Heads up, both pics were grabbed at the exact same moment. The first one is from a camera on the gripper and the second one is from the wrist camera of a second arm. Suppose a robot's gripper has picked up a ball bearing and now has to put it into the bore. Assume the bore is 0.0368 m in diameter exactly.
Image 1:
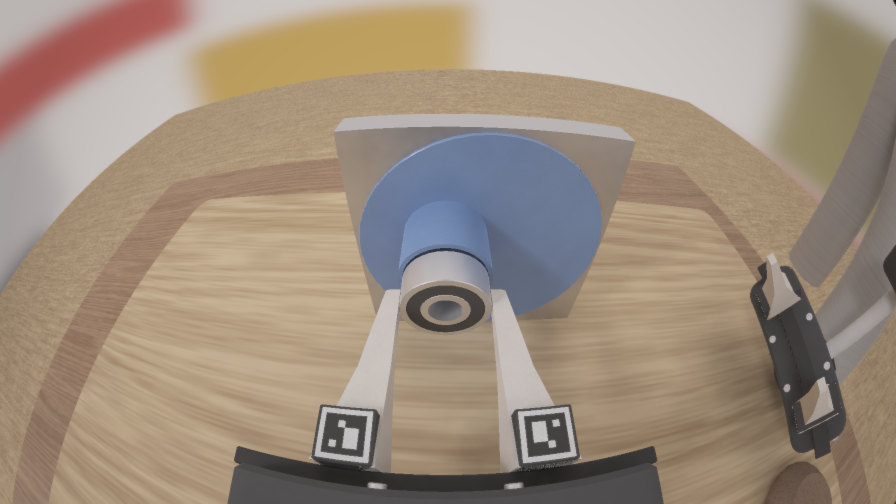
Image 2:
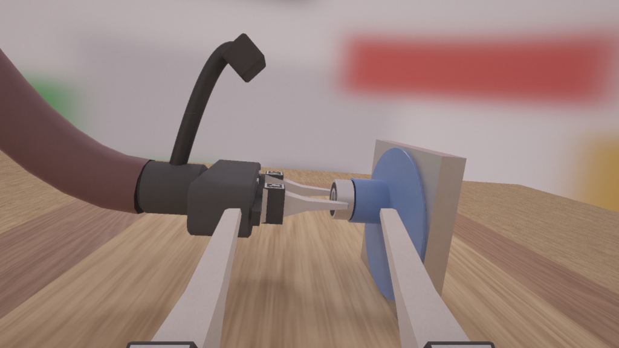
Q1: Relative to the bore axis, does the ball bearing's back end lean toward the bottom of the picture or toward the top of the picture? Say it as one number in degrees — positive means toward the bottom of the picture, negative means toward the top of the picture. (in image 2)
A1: 0
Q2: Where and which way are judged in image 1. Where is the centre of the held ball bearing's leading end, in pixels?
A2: x=445, y=282
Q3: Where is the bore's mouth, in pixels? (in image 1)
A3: x=445, y=279
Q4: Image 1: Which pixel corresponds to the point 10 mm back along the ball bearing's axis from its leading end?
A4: x=445, y=301
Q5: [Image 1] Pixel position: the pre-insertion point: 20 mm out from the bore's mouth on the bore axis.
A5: x=445, y=318
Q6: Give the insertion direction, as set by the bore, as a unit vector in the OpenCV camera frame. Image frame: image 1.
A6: [0.00, -0.69, 0.73]
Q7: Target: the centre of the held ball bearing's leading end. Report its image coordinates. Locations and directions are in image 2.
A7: x=348, y=200
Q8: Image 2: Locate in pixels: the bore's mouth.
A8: x=350, y=200
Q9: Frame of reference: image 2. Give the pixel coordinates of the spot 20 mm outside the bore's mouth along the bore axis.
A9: x=329, y=198
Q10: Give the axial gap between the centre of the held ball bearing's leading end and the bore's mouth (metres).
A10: 0.0016 m
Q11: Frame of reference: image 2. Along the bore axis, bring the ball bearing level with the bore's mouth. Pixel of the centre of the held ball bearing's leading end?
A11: x=350, y=200
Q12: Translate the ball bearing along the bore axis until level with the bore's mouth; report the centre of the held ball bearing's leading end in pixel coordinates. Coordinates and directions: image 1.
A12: x=445, y=279
